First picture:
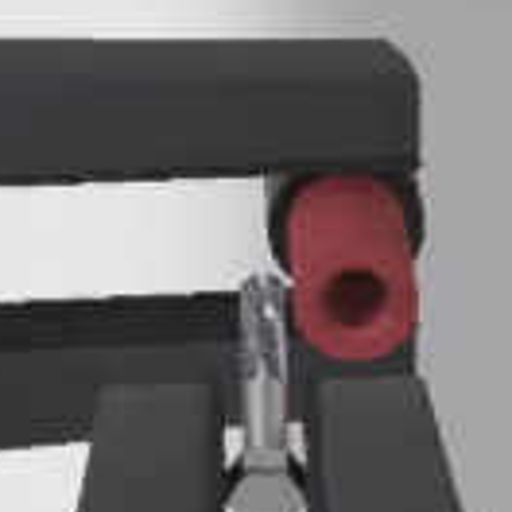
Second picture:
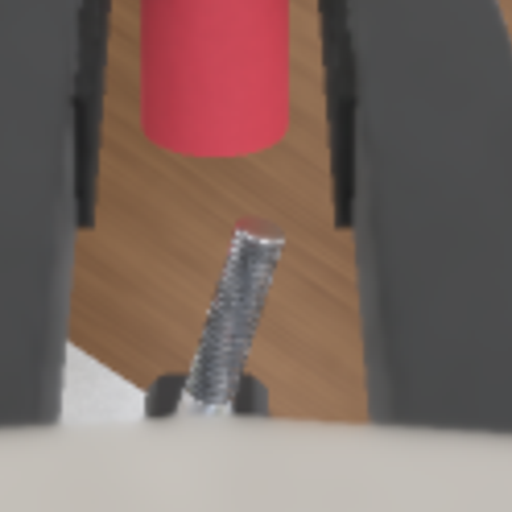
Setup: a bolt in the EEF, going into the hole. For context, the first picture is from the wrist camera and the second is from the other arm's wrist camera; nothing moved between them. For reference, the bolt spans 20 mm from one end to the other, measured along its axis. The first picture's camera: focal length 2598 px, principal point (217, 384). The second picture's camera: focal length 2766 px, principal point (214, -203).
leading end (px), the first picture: (262, 287)
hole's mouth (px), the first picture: (356, 302)
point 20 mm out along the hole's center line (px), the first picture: (374, 432)
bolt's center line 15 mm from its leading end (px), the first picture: (265, 439)
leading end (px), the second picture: (261, 228)
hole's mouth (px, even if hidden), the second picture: (214, 124)
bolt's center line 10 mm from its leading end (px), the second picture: (213, 380)
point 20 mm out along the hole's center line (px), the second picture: (214, 426)
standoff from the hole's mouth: 3.3 mm
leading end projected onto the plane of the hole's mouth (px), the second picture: (262, 174)
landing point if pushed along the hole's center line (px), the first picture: (260, 268)
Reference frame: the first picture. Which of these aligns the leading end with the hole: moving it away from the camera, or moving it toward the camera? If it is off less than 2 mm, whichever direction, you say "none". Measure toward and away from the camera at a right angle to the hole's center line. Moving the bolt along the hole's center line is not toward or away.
away
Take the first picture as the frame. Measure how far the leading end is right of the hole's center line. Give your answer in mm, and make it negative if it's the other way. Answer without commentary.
-6.2
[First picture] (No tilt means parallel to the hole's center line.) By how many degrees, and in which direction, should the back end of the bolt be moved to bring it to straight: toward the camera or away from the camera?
16°, toward the camera
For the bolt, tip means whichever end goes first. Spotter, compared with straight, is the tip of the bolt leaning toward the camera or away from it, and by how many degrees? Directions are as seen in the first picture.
Toward the camera, 16°
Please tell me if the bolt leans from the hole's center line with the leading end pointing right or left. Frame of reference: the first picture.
right
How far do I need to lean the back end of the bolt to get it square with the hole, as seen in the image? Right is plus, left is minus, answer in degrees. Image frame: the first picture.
2°
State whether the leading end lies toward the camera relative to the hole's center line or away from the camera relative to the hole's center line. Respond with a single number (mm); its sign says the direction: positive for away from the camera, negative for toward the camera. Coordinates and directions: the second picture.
-6.4
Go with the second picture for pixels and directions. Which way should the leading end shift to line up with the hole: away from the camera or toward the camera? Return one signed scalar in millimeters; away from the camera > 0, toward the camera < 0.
6.4
